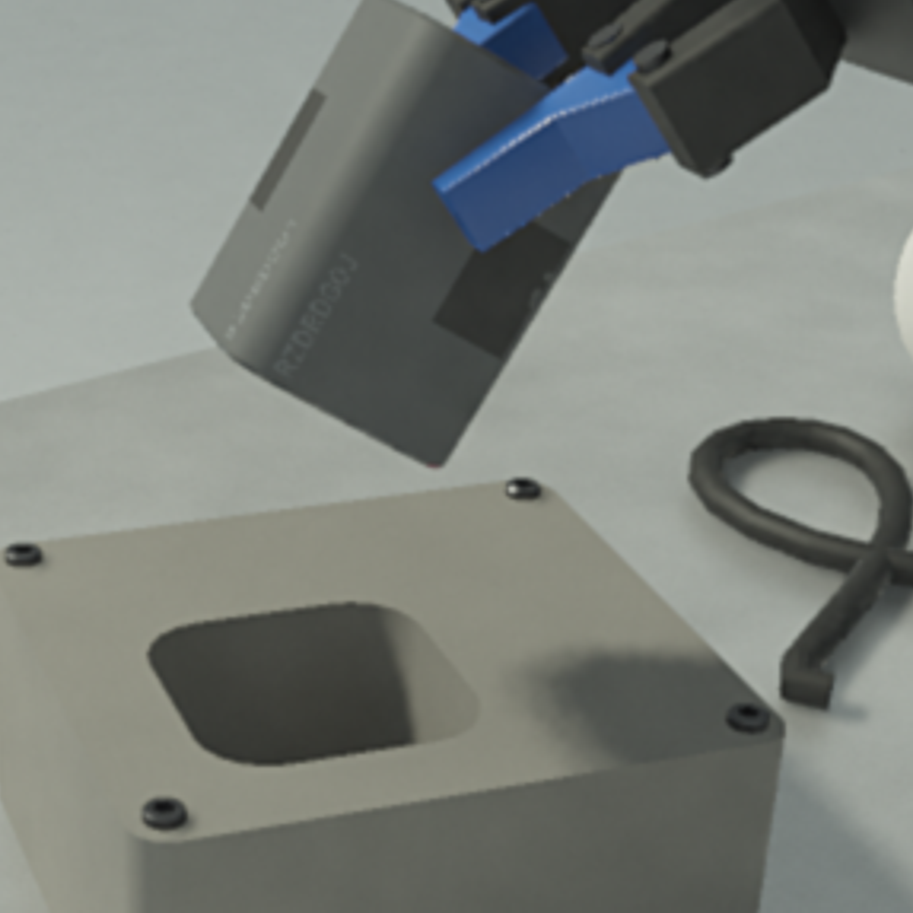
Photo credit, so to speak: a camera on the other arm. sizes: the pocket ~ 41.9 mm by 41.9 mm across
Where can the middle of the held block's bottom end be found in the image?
(312, 388)
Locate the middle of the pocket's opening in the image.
(311, 679)
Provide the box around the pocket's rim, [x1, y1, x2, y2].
[129, 593, 506, 777]
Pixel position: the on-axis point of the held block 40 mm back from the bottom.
(466, 124)
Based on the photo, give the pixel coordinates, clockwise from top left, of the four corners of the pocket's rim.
(129, 631), (395, 593), (506, 730), (215, 777)
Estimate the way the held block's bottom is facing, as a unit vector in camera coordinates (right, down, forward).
[-0.50, 0.83, 0.23]
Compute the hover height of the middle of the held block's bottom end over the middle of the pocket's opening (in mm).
43.2 mm
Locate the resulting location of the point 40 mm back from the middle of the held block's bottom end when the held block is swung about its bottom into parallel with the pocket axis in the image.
(321, 96)
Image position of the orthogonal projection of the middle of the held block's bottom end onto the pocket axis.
(321, 399)
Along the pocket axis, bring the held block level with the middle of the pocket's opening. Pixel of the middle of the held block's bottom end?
(303, 666)
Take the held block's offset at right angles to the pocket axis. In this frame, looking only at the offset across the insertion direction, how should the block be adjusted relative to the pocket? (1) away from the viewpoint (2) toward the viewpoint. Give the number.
2
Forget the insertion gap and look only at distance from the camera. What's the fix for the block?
Move it toward the camera.
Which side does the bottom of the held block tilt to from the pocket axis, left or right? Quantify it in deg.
left, 28 degrees
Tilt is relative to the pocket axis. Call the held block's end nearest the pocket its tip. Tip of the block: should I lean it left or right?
Right.
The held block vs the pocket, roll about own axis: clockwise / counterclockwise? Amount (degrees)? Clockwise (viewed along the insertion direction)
clockwise, 8 degrees
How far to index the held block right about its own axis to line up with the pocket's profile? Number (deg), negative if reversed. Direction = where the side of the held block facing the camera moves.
8
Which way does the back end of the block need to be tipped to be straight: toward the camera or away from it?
The back end needs to be tipped toward the camera.
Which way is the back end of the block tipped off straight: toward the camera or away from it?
The back end is tipped away from the camera.
